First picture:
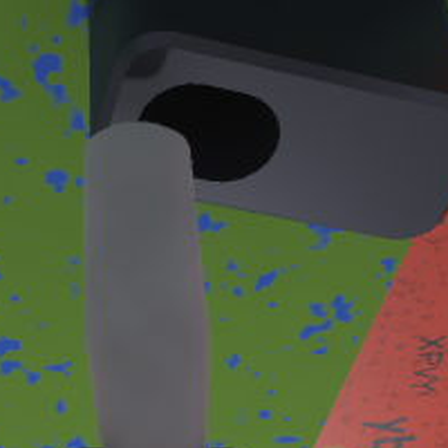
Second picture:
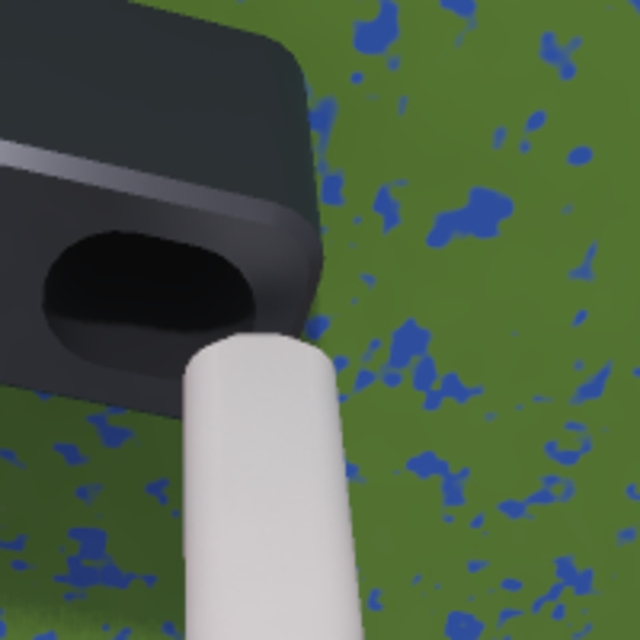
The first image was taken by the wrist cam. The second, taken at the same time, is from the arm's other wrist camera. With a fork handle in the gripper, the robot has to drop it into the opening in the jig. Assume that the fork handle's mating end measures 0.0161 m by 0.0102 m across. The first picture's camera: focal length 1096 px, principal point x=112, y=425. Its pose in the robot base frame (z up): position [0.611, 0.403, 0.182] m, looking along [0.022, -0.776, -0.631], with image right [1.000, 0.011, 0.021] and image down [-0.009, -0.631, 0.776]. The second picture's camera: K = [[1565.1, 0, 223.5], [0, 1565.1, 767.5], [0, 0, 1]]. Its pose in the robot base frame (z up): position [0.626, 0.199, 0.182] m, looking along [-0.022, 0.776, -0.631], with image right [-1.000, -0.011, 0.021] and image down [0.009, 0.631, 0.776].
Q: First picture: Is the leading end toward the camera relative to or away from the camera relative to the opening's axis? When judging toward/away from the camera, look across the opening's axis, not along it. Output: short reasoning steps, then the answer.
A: The first picture: leading end at x=136, y=139, opening at x=208, y=134
The second picture: leading end at x=258, y=358, opening at x=149, y=308
Let g be the gap along the axis, d the offset away from the first picture's camera, and s the offset to the right in the first picture
s ≈ -11.1 mm
In the first picture it looks -1.0 mm out along the axis: 0.59 g + 0.8 d + 0.04 s = -1.0
In the second picture it looks 4.8 mm out along the axis: 0.57 g - 0.81 d + 0.14 s = 4.8
Solving: g = 5.0 mm, d = -4.4 mm
Answer: toward
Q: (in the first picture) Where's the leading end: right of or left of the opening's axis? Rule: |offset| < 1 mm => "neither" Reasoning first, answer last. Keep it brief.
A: Leading end at x=136, y=139, opening at x=208, y=134
Gap along the axis ≈ 5.0 mm
Pushed straight in, it lands at x=135, y=119
Its miss has a component of 71.3 px left
Scale that way ≈ 6.4 px/mm
Offset = 71.3 / 6.4 = 11.1 mm
Answer: left
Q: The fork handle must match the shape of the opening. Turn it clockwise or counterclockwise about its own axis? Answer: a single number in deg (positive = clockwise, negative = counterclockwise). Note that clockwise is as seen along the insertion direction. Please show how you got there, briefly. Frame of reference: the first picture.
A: Across its leading end, its midline runs from x=104, y=139 to x=167, y=139
Matched to the opening, that would run from x=105, y=133 to x=166, y=145
So it's rolled about 13° counterclockwise
Answer: 13
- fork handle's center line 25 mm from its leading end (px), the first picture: x=142, y=249
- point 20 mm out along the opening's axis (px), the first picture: x=218, y=218
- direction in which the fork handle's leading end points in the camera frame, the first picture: [-0.02, -0.78, 0.63]
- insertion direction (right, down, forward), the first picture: [-0.02, -0.78, 0.63]
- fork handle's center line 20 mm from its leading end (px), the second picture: x=265, y=482
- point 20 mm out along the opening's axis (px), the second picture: x=147, y=427
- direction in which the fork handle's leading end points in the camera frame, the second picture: [-0.02, -0.78, 0.63]
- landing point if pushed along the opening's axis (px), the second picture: x=256, y=330
